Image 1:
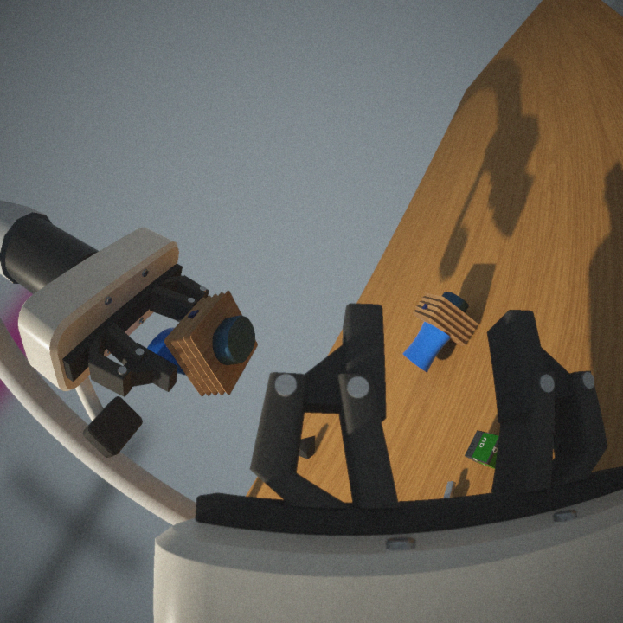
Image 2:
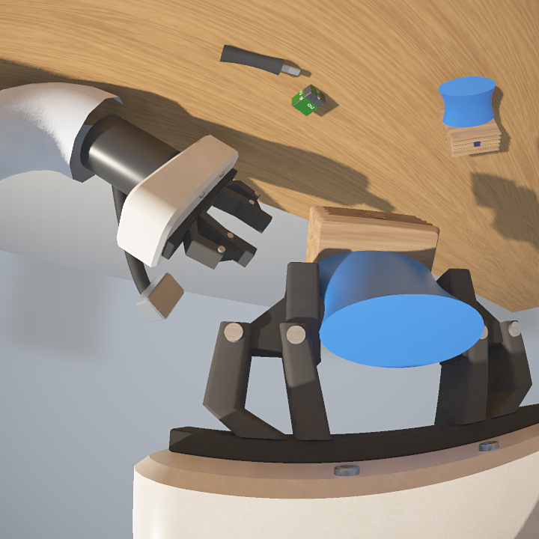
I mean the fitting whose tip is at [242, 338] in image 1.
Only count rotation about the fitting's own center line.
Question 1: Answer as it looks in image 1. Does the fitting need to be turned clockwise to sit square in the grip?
yes

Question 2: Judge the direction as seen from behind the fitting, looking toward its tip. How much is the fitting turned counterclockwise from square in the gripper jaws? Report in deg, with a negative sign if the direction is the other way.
-2

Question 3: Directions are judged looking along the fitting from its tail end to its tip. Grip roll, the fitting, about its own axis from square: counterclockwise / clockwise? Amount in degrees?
2 degrees clockwise
